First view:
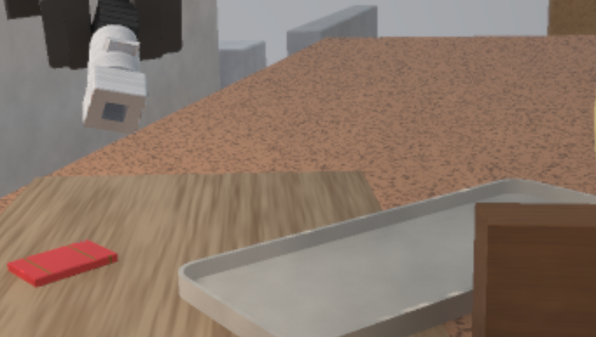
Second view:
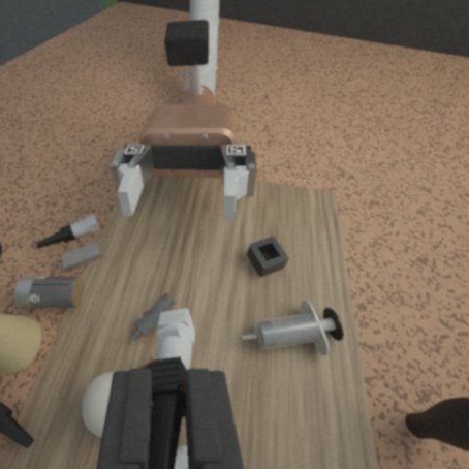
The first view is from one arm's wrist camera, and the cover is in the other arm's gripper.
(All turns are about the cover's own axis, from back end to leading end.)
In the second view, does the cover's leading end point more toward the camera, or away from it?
Away
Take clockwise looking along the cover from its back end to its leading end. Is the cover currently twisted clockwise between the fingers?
No
